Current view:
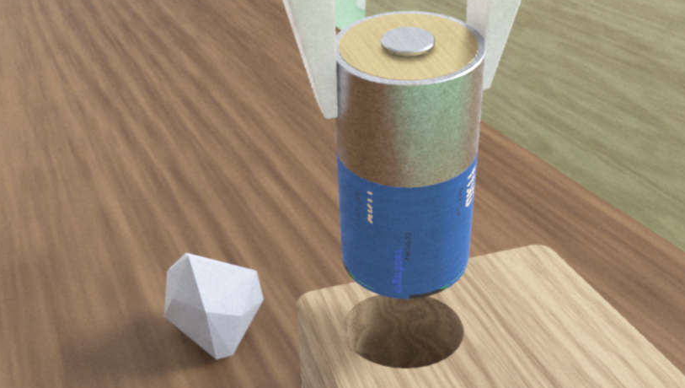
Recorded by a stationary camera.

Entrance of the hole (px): [402, 327]
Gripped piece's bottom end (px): [404, 254]
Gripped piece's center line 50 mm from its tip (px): [407, 88]
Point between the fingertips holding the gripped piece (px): [403, 96]
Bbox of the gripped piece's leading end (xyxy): [342, 213, 468, 299]
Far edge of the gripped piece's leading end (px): [405, 213]
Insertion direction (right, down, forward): [0.02, 0.88, 0.48]
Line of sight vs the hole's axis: 52 deg
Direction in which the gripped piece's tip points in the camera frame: [0.04, 0.78, 0.62]
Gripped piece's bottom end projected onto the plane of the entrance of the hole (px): [403, 327]
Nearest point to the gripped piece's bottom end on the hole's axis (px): [404, 253]
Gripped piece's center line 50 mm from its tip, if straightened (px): [409, 72]
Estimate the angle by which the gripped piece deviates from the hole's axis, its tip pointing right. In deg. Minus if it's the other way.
0
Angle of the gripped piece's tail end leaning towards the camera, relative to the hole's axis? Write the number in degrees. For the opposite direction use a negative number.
10
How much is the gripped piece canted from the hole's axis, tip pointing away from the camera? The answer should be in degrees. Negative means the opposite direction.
10
